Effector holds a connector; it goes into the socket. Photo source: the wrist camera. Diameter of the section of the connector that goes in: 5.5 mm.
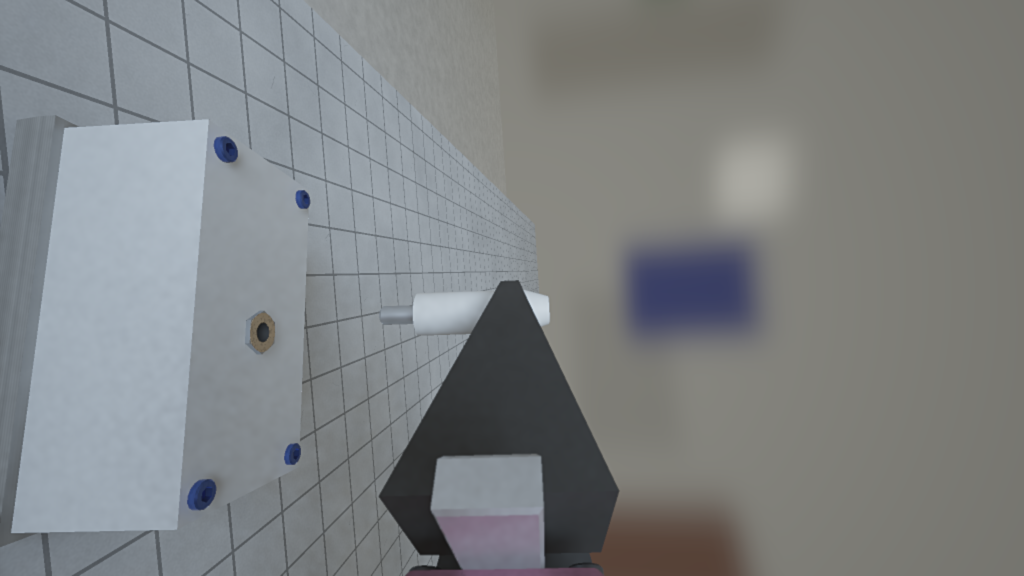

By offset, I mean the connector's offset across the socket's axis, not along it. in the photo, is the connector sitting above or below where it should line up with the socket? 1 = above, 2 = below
1
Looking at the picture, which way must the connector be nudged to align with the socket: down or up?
Down
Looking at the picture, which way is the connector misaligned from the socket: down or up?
Up
